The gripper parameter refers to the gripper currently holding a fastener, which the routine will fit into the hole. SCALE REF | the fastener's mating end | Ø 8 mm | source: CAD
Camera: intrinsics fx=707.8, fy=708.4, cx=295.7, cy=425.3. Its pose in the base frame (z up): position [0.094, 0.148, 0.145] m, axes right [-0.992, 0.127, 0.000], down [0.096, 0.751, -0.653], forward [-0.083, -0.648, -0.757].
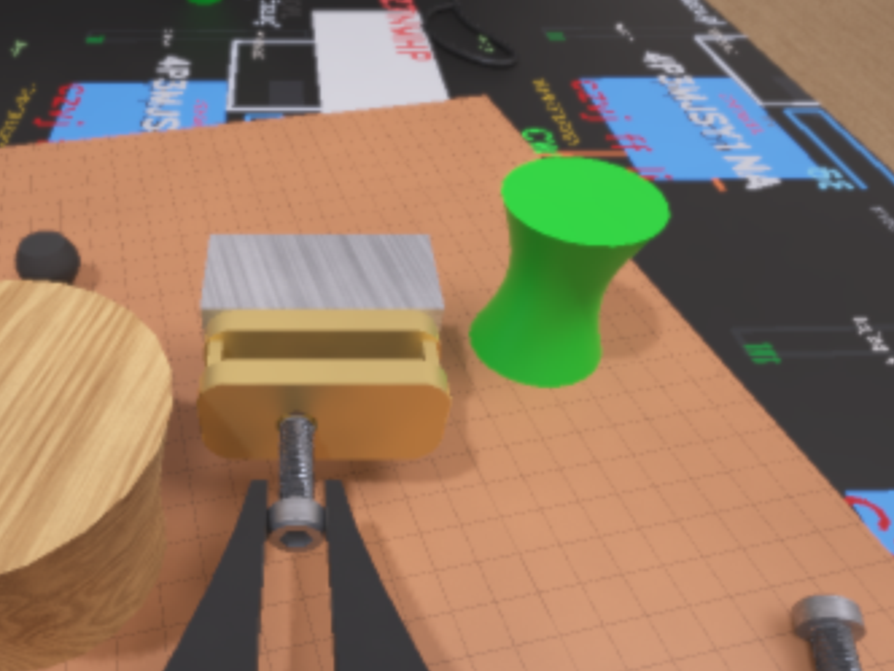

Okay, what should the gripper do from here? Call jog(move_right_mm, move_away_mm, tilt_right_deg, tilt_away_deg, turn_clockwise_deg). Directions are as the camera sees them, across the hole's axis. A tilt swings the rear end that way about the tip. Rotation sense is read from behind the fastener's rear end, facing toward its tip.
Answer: jog(0.1, -0.2, 0, 0, 0)
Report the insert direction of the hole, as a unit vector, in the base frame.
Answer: [-0.13, -0.99, 0.00]
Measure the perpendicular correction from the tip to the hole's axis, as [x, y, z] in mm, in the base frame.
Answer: [-0.1, 0.0, 0.2]
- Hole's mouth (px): [296, 425]
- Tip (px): [296, 426]
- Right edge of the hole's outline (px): [315, 425]
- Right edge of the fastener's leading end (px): [312, 426]
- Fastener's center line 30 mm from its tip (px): [296, 537]
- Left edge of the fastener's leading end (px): [279, 426]
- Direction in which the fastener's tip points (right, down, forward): [0.00, -0.76, 0.65]
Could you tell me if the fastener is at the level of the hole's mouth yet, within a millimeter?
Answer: Yes
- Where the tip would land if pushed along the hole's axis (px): [296, 426]
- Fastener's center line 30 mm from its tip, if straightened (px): [296, 537]
